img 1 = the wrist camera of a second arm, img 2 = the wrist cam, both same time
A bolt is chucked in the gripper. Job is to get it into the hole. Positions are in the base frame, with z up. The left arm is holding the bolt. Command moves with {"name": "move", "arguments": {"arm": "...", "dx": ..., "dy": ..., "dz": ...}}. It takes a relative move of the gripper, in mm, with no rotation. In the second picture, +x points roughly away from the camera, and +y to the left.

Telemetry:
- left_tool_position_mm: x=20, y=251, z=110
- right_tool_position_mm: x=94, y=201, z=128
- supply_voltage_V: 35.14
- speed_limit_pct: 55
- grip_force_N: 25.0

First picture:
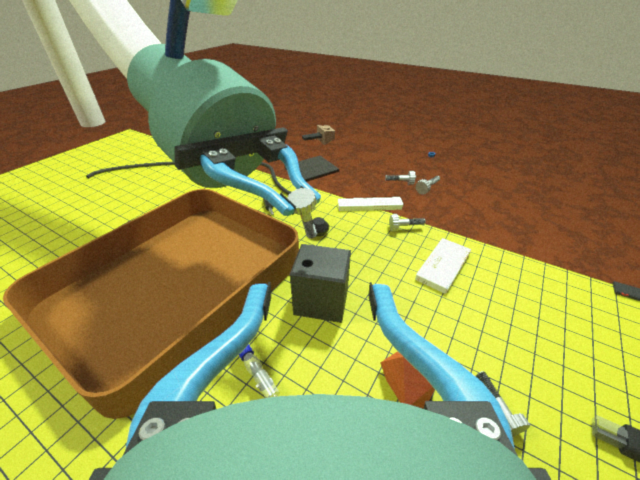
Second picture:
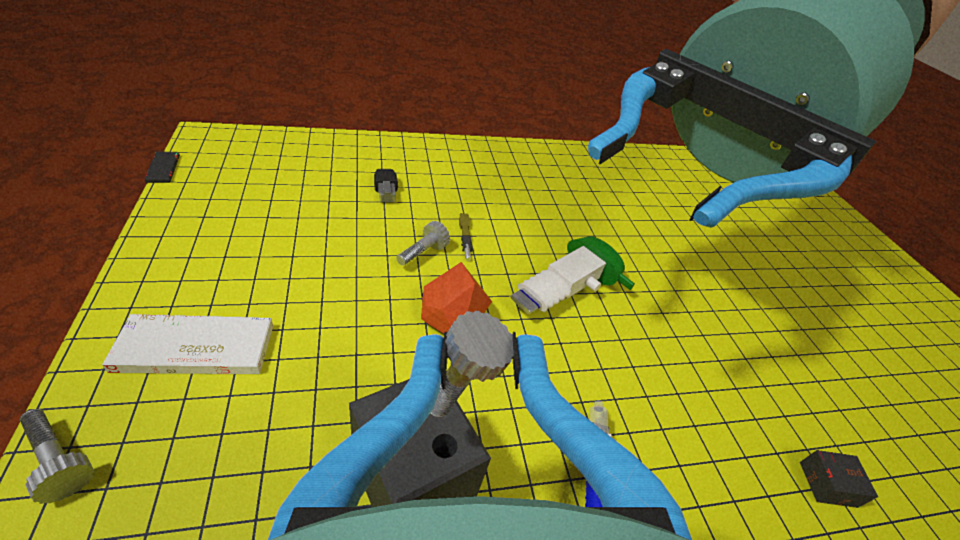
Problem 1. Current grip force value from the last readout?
25.0 N
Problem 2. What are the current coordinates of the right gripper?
x=94, y=201, z=128
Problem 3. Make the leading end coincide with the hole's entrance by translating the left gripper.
{"name": "move", "arguments": {"arm": "left", "dx": 0, "dy": -5, "dz": -26}}
